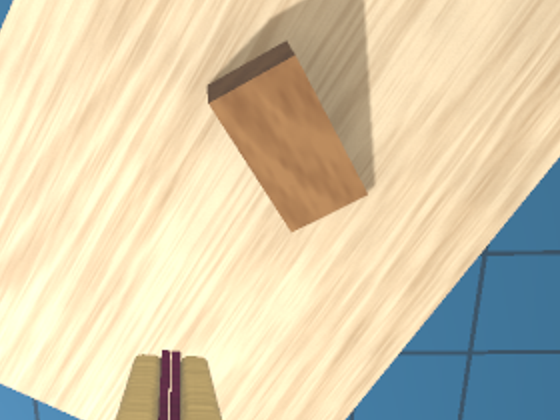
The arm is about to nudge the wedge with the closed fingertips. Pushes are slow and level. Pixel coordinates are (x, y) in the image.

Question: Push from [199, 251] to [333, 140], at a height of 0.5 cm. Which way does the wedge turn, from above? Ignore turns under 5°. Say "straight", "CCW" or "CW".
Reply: CCW

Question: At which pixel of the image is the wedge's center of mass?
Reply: [280, 127]

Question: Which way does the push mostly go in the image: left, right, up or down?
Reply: right
